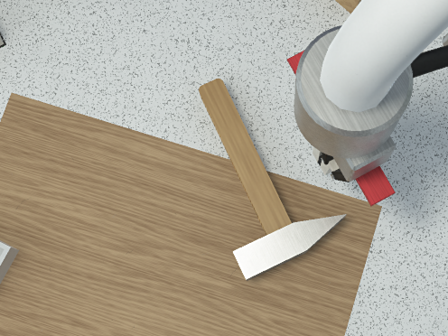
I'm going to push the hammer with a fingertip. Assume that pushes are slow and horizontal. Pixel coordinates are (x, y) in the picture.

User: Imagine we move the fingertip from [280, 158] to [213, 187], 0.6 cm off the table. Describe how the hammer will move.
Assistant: It slides, and turns counterclockwise by about 45° (seen from above).
